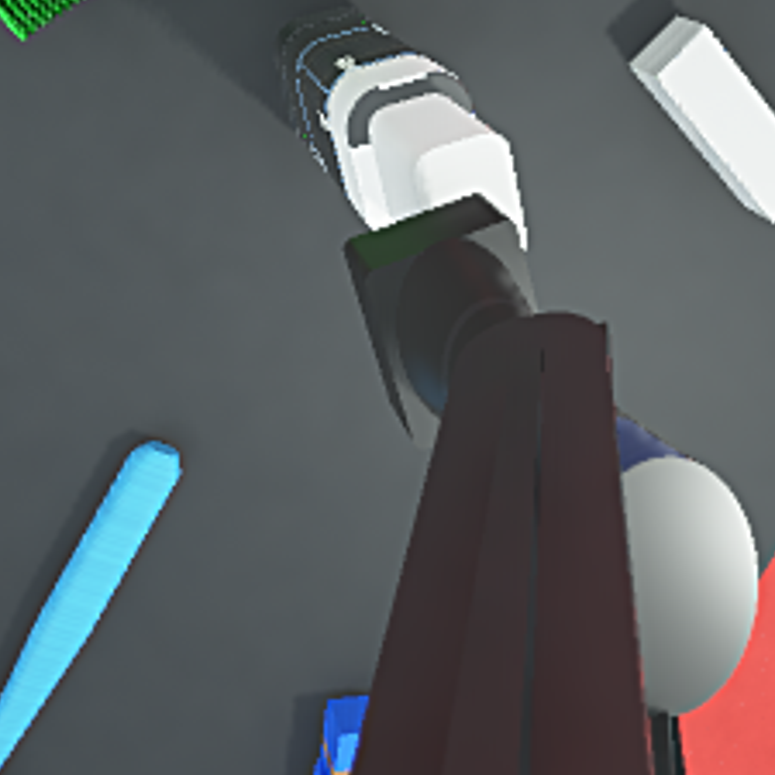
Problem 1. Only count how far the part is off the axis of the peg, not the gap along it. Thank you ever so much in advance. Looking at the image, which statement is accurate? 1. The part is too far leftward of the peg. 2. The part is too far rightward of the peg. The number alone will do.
1
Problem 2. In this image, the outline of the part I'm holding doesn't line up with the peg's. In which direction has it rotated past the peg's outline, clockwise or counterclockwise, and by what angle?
Counterclockwise, 3°.
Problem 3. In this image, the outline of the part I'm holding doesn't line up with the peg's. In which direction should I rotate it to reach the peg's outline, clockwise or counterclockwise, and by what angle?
Clockwise, 3°.
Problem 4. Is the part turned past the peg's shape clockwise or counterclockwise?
counterclockwise
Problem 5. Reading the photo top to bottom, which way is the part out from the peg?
Toward the bottom
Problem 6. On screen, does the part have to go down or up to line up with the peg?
Up
